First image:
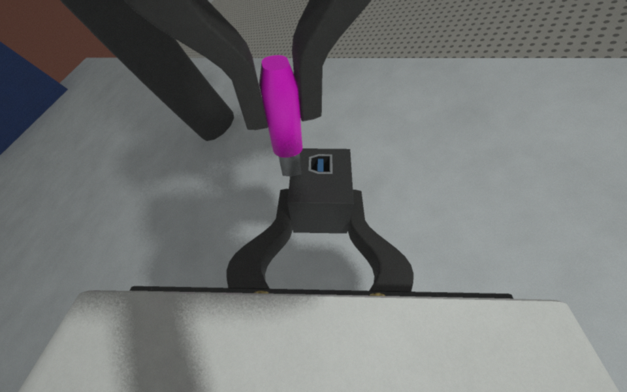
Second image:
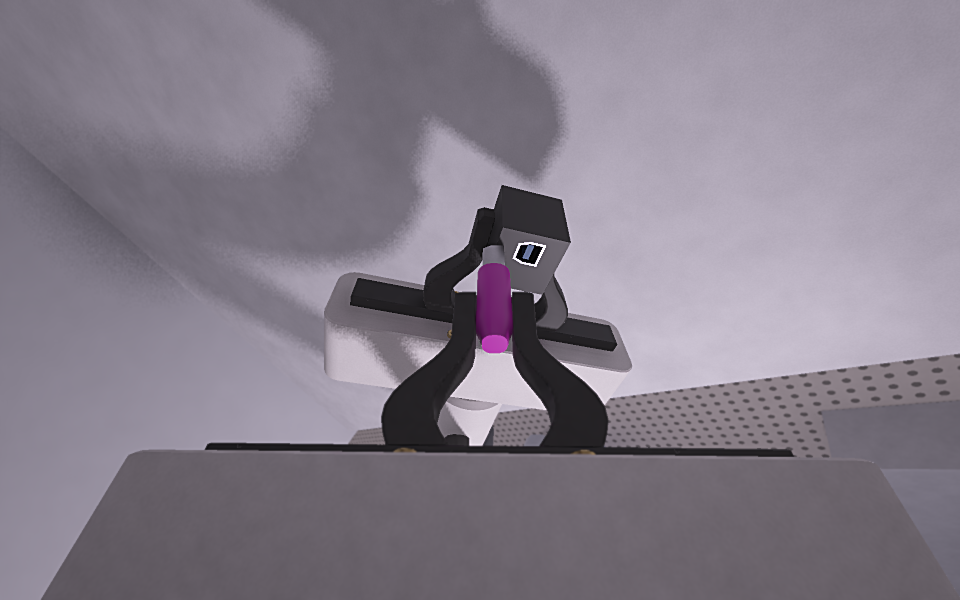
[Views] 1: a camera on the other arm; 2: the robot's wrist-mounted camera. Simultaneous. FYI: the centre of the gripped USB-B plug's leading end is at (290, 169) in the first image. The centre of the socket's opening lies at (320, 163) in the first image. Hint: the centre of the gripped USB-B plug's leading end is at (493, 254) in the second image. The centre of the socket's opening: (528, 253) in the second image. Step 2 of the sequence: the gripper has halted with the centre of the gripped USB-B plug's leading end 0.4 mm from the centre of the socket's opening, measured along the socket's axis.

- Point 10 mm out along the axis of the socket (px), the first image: (320, 146)
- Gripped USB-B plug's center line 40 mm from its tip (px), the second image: (494, 340)
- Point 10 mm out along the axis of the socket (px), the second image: (530, 273)
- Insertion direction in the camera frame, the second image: [0.01, -0.74, 0.67]
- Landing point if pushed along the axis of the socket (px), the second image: (493, 253)
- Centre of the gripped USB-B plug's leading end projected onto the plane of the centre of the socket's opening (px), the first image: (290, 169)

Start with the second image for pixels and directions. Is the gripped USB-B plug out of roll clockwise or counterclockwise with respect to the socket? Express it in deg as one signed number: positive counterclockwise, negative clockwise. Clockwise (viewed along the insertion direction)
16

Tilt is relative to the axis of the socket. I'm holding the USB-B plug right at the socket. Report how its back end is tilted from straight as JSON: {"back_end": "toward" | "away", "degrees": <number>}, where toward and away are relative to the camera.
{"back_end": "toward", "degrees": 3}

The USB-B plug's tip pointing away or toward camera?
away

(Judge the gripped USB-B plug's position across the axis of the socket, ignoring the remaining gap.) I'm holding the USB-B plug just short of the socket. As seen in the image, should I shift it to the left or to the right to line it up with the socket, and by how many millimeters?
To the right, 12.3 mm

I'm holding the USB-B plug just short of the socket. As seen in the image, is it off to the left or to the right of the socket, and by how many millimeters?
To the left, 12.3 mm

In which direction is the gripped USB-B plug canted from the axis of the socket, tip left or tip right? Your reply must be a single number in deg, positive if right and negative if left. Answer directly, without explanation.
-1
